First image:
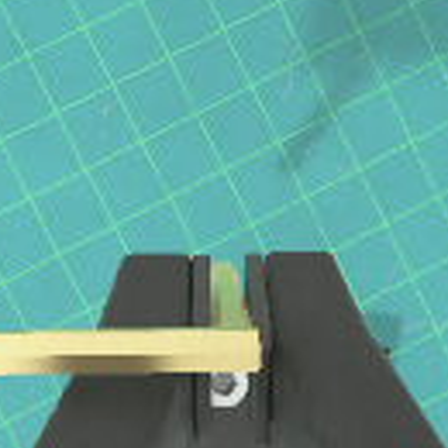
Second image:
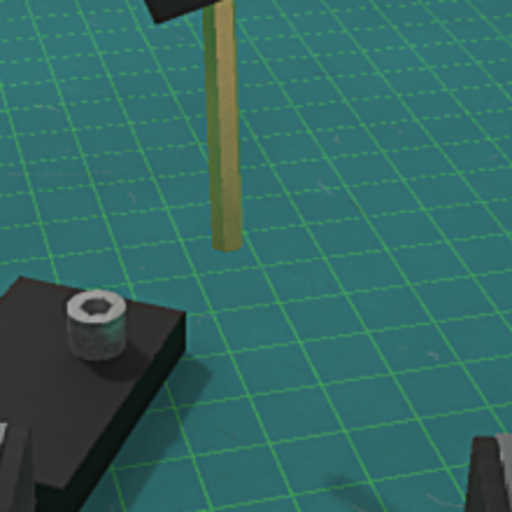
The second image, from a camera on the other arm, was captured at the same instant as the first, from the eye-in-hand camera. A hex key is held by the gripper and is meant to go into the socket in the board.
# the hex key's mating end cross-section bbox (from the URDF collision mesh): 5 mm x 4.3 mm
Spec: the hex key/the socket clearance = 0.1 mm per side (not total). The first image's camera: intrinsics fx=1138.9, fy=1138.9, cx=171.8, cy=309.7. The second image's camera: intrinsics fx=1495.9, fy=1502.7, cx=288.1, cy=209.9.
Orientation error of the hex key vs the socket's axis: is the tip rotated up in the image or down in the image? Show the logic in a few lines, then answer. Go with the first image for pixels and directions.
Tip at (223, 274)
50 mm back along its center line: (229, 314)
If it were straight, that would be at (288, 282)
The difference has a component of 31.2 px down in the image
At about 7.79 px/mm, that's 31.2 / 7.79 = 4.0 mm
Its back end leans asin(4.0 / 50) = 5° that way, so its tip points up in the image
So: Up
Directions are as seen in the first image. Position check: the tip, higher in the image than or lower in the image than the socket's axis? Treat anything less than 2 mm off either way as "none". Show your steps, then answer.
Tip at (223, 274), socket at (223, 383)
Gap along the axis ≈ 12.3 mm
Pushed straight in, it lands at (211, 272)
Its miss has a component of 110.4 px up in the image
Scale that way ≈ 5.45 px/mm
Offset = 110.4 / 5.45 = 20.3 mm
So: Higher
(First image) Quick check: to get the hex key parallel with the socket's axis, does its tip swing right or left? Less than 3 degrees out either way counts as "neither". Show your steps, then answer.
Tip at (223, 274)
50 mm back along its center line: (229, 314)
If it were straight, that would be at (288, 282)
The difference has a component of 57.7 px left
At about 7.66 px/mm, that's 57.7 / 7.66 = 7.5 mm
Its back end leans asin(7.5 / 50) = 9° that way, so its tip points right
So: Left
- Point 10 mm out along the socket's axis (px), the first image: (233, 389)
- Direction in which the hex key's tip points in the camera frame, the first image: [0.03, -0.13, 0.99]
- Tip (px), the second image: (228, 246)
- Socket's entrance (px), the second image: (96, 306)
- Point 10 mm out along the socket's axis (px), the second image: (93, 251)
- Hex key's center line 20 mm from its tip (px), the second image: (223, 118)
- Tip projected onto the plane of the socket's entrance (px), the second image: (227, 315)
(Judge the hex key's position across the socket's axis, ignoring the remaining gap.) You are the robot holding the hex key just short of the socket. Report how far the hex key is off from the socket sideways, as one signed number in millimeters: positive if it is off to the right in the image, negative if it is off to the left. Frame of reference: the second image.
+20.1 mm
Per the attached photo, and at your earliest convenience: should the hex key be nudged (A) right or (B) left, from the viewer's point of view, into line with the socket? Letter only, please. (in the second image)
B
